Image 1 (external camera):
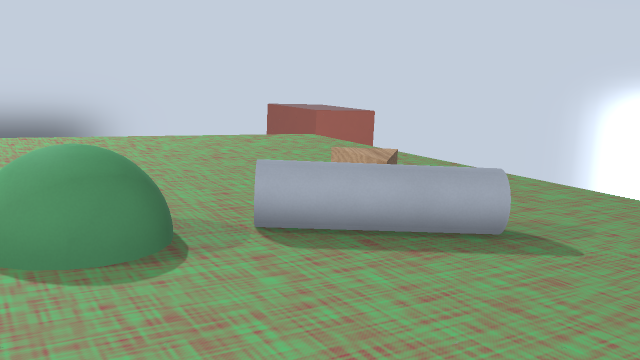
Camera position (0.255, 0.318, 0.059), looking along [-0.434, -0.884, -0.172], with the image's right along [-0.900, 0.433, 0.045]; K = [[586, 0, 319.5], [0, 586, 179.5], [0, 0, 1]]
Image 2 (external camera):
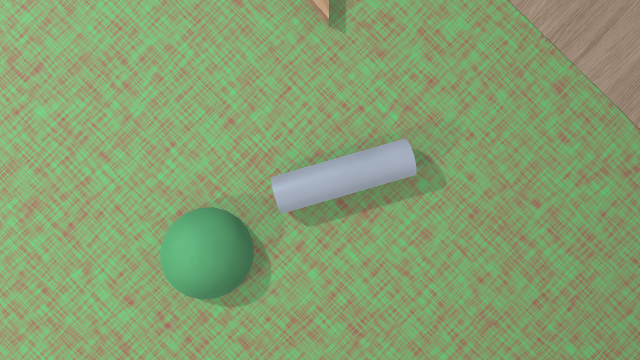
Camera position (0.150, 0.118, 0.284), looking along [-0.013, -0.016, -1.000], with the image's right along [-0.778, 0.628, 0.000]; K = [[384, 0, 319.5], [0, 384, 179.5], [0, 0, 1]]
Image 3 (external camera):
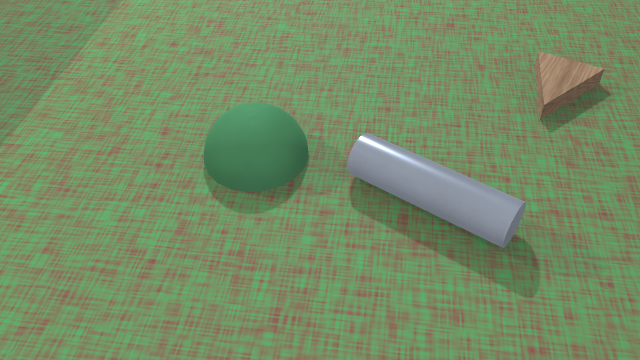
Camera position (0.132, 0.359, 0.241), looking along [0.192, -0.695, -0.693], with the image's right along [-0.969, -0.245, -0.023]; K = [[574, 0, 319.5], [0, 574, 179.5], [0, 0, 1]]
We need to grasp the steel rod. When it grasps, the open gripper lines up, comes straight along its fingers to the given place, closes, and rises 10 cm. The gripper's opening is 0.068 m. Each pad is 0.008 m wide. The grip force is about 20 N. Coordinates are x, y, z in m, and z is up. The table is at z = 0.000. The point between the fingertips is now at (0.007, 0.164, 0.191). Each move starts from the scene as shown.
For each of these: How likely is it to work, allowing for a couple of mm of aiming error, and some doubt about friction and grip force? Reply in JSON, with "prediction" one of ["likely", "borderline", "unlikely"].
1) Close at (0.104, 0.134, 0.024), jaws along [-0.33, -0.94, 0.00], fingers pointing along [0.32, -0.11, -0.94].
{"prediction": "unlikely"}
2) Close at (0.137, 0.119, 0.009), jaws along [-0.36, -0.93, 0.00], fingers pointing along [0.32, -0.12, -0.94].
{"prediction": "likely"}
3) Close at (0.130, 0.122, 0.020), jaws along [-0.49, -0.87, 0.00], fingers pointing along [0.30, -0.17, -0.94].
{"prediction": "borderline"}
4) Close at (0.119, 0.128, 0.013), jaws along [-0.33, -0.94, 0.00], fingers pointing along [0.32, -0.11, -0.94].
{"prediction": "likely"}
